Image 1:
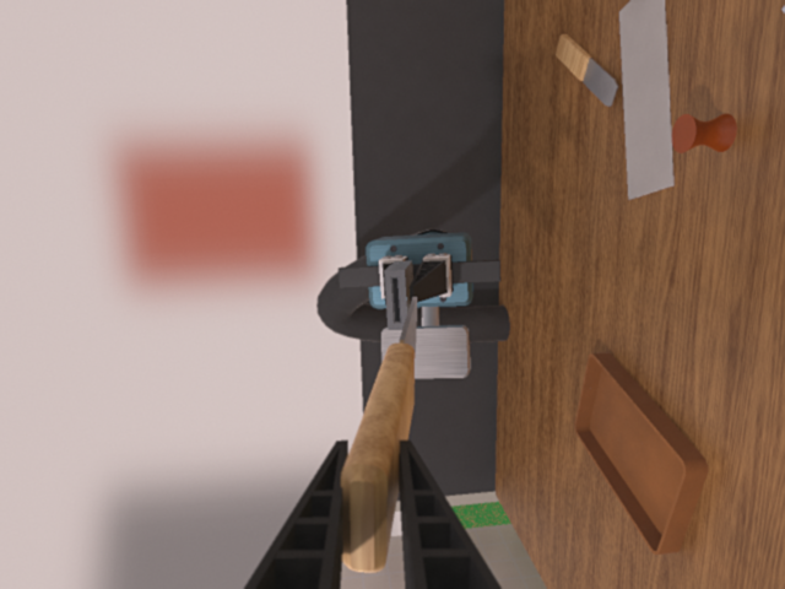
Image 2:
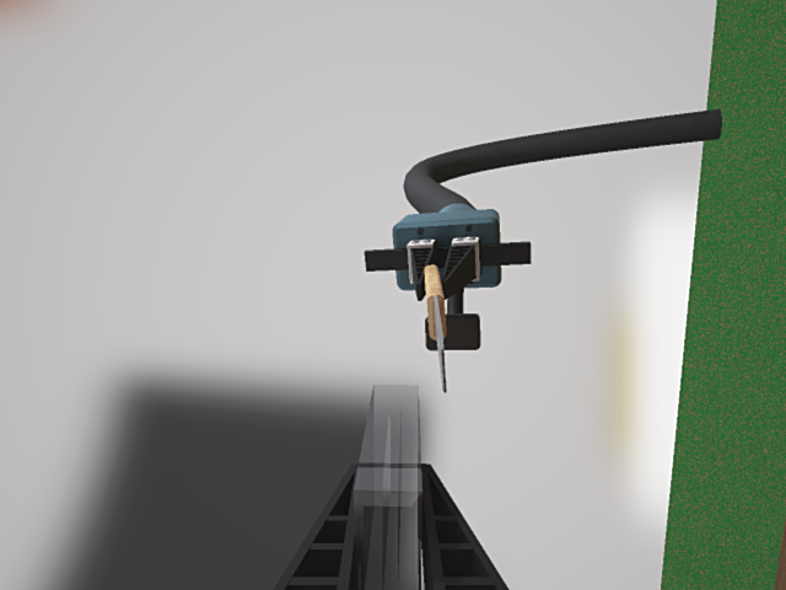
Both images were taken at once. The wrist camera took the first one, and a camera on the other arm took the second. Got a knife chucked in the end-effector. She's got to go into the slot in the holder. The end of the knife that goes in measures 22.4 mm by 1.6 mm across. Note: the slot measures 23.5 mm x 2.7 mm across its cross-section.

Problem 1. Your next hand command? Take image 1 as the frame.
Tilt the knife's rear end 4° up in the image, pivoting on its tip. Twist it 5° counterclockwise, as seen from its rear end. Move the knife 15.2 mm left and 4.0 mm down in the image. Then slide it straight in.
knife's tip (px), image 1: [415, 319]
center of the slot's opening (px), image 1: [396, 300]
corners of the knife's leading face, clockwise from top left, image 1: [415, 298], [417, 298], [416, 339], [414, 339]
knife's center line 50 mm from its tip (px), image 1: [404, 363]
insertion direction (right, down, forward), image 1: [0.12, -0.17, 0.98]
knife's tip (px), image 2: [443, 371]
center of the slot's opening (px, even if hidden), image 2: [395, 446]
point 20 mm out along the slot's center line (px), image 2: [398, 412]
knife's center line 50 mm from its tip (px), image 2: [437, 326]
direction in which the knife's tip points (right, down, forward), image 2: [-0.04, 0.28, -0.96]
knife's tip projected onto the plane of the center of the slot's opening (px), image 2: [459, 458]
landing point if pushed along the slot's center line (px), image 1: [425, 293]
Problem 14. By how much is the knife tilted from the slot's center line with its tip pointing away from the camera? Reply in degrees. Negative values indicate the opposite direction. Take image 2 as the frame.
4
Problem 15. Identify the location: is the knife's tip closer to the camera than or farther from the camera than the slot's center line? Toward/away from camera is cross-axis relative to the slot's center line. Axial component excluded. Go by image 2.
farther
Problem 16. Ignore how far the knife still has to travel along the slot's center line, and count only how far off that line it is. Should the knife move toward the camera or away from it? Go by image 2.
toward
